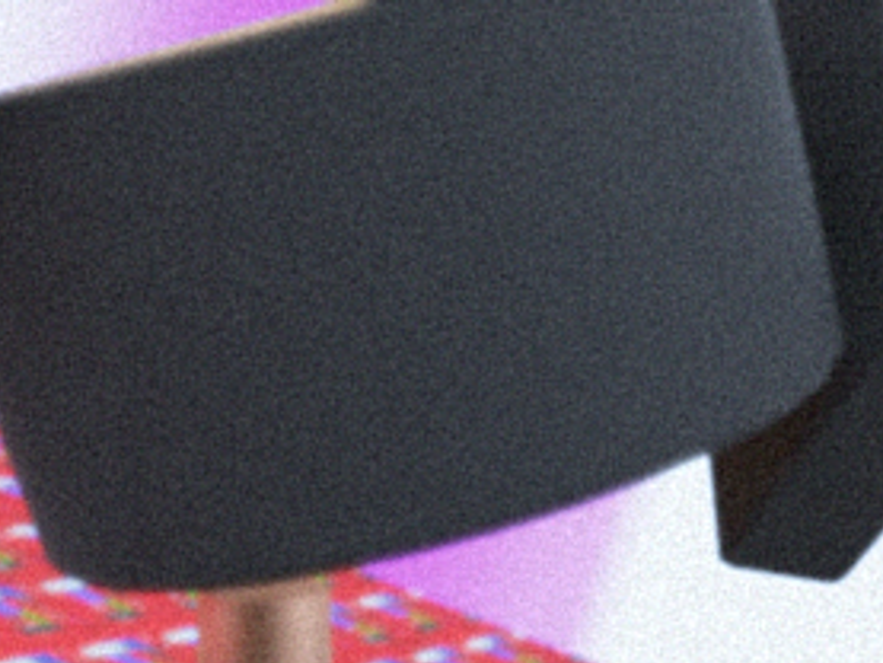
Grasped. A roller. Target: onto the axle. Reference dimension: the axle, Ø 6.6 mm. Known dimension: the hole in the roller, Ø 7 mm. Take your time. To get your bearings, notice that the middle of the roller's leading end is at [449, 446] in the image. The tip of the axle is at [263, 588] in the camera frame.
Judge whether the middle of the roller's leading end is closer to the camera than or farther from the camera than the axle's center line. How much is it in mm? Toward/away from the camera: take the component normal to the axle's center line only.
4.1 mm farther
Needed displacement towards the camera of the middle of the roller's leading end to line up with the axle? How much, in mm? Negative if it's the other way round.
+4.1
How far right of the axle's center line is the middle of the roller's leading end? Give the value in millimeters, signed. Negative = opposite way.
+9.3
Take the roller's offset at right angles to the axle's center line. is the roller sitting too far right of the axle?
yes
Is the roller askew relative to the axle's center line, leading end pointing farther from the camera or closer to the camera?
Farther
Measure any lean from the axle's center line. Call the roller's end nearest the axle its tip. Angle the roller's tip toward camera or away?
toward
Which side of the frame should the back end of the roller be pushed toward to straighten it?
Right
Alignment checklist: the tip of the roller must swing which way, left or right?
left
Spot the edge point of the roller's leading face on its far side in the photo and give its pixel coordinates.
[428, 377]
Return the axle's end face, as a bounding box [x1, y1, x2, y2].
[195, 575, 330, 600]
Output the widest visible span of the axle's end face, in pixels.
135
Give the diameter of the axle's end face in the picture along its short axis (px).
25
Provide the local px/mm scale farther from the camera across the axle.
3.9
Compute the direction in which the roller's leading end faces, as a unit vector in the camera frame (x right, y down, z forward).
[0.24, 0.90, 0.37]
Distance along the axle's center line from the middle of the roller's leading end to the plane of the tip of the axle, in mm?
6.7 mm
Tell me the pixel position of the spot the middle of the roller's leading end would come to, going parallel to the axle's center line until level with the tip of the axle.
[449, 574]
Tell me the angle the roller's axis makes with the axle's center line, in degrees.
17
